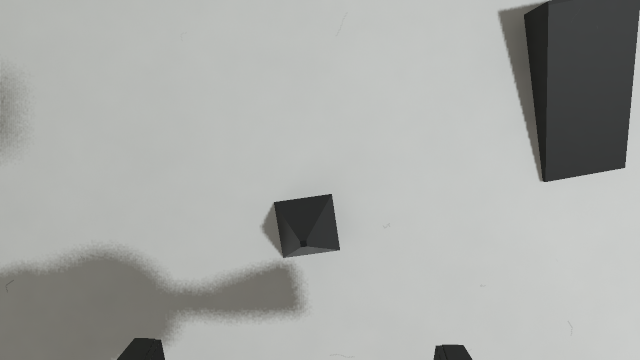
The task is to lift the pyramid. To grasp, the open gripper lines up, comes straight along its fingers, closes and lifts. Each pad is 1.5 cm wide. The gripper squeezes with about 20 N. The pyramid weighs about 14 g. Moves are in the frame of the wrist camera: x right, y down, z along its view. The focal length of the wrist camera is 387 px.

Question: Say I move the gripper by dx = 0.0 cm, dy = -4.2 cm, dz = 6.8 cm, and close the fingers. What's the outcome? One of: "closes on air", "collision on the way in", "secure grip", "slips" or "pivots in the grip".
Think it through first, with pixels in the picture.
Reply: Open fingertips: (215, 220) and (396, 223)
Their height above the table: 2.3 cm
Way in: clear.
The fingers overlap it by 1.4 cm from their tips.
Width at the pads: 1.5 cm
Once gripped, the pads press on it about 25° from head-on.
Weight: about 14 g
Center of mass: (306, 230)
The pads can hold that.
Answer: secure grip
